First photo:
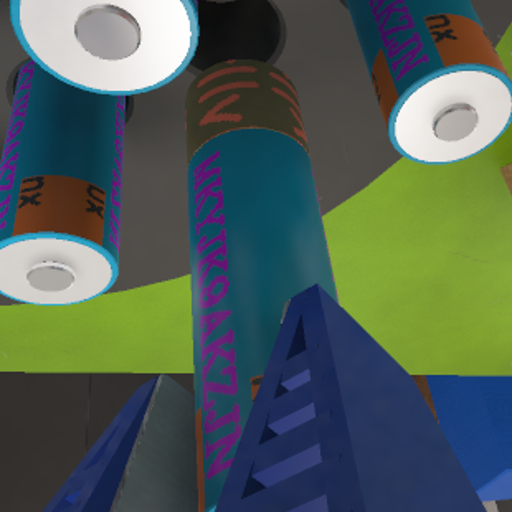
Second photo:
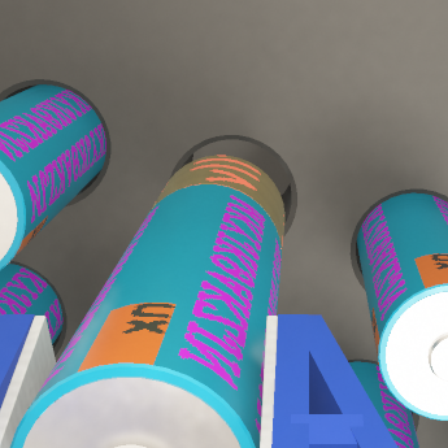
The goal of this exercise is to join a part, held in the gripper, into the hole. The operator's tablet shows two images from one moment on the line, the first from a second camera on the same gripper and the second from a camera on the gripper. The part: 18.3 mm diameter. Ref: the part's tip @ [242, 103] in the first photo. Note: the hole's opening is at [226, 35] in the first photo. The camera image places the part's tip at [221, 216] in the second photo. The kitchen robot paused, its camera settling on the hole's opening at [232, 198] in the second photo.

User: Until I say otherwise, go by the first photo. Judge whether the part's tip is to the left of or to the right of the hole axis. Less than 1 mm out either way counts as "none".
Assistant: Right

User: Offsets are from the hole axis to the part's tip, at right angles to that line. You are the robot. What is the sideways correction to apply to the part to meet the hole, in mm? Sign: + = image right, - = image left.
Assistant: -1.3 mm

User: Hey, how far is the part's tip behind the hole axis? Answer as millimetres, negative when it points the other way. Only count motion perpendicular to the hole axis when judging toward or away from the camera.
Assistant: 1.5

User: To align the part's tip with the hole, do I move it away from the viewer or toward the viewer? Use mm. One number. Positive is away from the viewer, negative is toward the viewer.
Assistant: -1.5

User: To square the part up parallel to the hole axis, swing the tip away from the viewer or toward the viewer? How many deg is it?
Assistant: Toward, 1°

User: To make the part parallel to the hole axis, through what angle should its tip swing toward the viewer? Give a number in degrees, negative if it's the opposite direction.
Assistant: 1
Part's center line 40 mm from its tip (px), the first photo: [266, 307]
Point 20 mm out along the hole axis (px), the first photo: [235, 109]
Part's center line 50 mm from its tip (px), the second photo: [166, 382]
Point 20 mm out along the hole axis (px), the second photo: [220, 236]
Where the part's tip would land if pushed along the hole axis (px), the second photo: [231, 186]
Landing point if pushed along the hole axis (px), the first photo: [235, 42]

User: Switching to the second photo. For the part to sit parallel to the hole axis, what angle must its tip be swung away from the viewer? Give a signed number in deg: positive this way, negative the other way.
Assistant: 1

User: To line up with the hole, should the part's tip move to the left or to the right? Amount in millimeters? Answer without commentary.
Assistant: Right, 0.7 mm

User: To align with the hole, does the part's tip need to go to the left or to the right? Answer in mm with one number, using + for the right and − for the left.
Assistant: 0.7
